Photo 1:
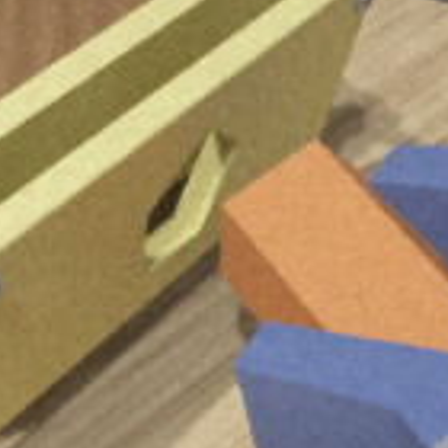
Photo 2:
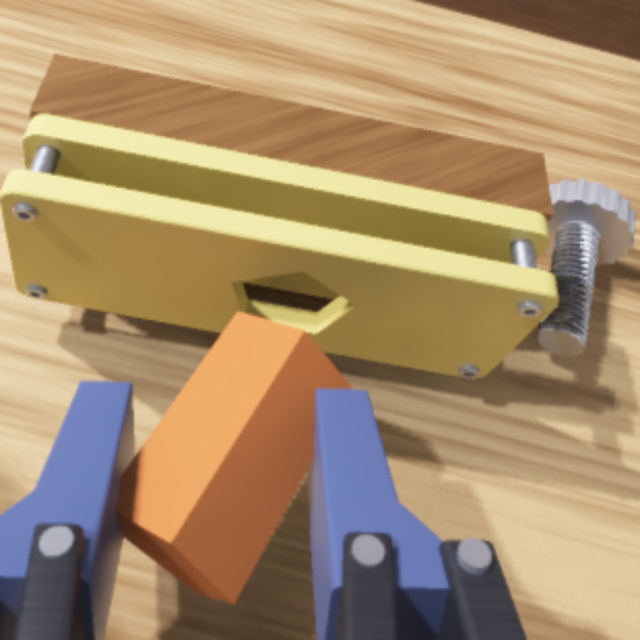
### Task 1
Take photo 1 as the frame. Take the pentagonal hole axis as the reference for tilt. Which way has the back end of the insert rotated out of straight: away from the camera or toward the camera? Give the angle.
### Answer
Toward the camera, 18°
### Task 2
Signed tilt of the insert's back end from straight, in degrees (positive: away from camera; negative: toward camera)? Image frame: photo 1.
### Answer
-18°
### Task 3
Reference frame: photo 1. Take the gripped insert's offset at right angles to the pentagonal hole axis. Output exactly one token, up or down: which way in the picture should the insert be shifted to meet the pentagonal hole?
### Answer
down
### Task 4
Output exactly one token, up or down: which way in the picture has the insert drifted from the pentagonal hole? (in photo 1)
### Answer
up
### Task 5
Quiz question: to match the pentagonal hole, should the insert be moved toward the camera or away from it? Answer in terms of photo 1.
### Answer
Away from it
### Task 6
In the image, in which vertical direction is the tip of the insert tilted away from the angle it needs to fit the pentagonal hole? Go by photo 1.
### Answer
Up
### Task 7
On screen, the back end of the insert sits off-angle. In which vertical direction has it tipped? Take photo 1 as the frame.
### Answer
Down
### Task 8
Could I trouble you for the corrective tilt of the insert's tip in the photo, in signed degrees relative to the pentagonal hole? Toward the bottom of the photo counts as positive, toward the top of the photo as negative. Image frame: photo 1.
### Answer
+17°
